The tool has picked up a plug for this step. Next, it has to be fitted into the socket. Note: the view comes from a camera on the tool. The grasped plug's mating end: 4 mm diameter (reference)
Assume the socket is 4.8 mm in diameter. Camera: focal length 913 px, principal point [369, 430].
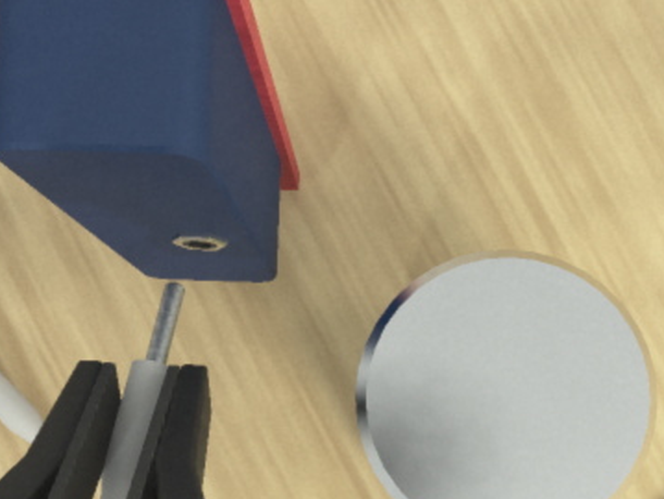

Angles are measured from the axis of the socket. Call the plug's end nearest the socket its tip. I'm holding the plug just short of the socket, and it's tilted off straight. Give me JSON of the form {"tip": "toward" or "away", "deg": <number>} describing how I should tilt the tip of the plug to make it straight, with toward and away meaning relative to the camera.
{"tip": "toward", "deg": 15.5}
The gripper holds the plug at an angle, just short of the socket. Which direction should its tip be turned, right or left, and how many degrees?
Left, 10.7 degrees
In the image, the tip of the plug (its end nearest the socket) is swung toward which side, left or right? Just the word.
right
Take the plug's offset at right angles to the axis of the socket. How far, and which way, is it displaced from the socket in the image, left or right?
4.3 mm left
